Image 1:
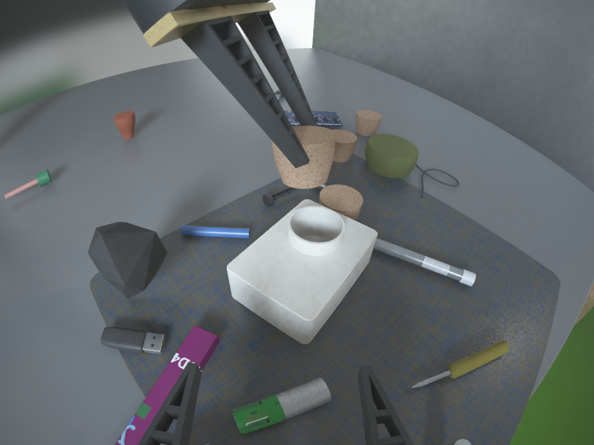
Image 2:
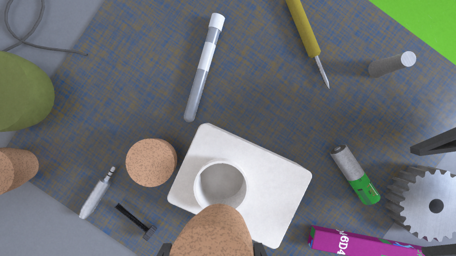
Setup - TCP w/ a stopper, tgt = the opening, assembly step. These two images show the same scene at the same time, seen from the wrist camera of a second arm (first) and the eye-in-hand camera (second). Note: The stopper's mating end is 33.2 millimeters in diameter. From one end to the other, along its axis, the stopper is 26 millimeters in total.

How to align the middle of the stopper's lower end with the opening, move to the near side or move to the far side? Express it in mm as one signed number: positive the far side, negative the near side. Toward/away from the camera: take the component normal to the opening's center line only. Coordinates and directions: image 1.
-0.4
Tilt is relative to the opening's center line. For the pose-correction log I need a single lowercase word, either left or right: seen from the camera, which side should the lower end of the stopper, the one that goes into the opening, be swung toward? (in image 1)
left
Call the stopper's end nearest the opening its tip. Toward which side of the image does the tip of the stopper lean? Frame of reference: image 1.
Right
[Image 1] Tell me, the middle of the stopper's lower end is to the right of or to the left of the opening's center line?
Left
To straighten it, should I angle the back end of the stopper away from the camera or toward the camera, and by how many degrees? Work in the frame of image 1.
Toward the camera, 7 degrees
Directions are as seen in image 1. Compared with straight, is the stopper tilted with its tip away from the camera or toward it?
It's tilted with its tip toward the camera.
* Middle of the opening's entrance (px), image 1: (316, 223)
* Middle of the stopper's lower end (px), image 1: (304, 178)
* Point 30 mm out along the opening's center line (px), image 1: (321, 185)
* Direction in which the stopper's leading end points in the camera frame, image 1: [0.04, 0.83, 0.55]
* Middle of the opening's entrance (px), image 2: (221, 188)
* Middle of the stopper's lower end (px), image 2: (220, 227)
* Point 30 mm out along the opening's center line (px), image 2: (219, 205)
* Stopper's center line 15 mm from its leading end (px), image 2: (215, 246)
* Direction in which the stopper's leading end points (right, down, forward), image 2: [0.11, -0.15, 0.98]
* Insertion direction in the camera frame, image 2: [-0.01, -0.04, 1.00]
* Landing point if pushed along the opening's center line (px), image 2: (222, 202)
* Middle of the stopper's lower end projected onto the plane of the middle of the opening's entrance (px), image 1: (301, 221)
